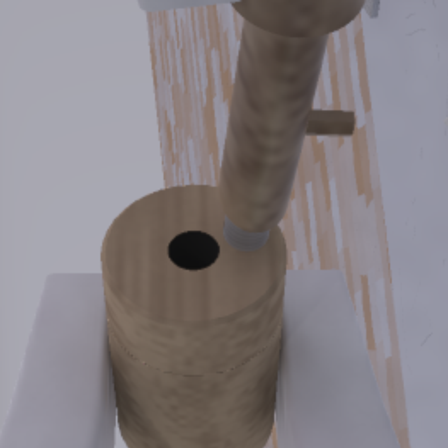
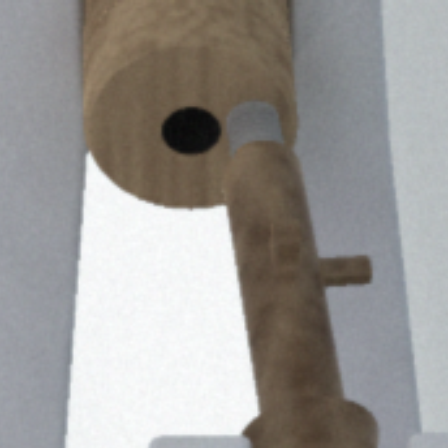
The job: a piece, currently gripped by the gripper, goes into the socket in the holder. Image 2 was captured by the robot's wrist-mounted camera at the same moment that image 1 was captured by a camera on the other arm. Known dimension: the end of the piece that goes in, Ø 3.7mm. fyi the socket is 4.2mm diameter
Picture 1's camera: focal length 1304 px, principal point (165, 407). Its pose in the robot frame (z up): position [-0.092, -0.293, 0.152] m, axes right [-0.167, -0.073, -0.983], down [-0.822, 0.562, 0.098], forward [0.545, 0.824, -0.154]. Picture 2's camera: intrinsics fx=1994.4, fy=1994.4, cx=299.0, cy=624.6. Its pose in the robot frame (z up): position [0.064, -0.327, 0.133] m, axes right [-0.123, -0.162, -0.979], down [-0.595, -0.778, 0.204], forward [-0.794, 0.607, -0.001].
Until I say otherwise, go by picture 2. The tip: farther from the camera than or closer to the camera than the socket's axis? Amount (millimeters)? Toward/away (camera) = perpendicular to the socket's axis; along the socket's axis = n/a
1.1 mm closer
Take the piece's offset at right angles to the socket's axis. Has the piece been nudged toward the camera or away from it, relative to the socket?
Toward it
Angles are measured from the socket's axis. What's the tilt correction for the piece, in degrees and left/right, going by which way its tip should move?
4° right
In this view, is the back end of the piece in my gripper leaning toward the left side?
No
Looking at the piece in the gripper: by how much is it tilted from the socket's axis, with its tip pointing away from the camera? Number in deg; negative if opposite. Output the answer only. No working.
-7
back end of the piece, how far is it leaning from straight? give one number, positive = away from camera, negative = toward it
+7°
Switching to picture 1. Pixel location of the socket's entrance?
(193, 250)
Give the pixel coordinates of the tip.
(245, 233)
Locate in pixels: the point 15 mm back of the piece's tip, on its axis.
(269, 112)
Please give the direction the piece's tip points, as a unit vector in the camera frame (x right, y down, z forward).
[-0.06, 0.45, 0.89]
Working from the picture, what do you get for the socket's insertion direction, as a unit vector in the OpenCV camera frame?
[0.03, 0.55, 0.84]
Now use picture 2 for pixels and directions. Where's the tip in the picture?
(252, 119)
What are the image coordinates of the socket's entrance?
(191, 131)
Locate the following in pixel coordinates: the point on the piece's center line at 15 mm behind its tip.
(281, 286)
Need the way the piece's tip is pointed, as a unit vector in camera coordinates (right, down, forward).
[-0.14, -0.86, 0.50]
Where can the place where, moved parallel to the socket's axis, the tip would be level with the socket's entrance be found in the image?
(251, 115)
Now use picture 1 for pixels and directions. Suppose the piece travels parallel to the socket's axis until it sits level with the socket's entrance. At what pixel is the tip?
(245, 236)
